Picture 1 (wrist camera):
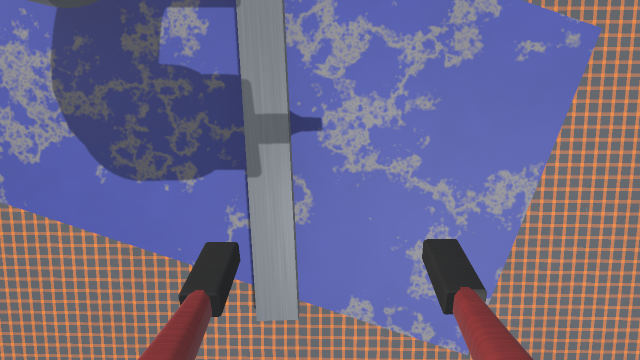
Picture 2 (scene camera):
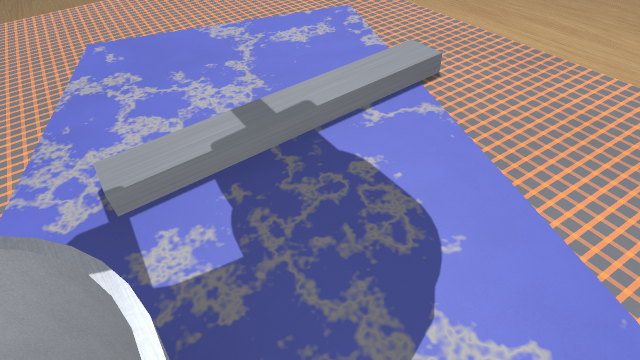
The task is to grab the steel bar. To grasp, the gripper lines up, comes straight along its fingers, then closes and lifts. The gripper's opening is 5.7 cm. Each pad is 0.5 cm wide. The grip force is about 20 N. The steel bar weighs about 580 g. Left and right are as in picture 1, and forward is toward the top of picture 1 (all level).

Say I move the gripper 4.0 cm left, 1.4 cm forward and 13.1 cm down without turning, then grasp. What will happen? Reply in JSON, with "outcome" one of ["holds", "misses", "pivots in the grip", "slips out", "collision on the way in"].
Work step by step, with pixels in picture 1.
Open fingertips: [220, 167] and [310, 165]
Their height above the table: 1.0 cm
Way in: clear.
The fingers overlap it by 0.4 cm from their tips.
Width at the pads: 2.7 cm
Once gripped, the pads press on it head-on.
Weight: about 580 g
Center of mass: [270, 164]
The pads can hold that.
Answer: {"outcome": "holds"}
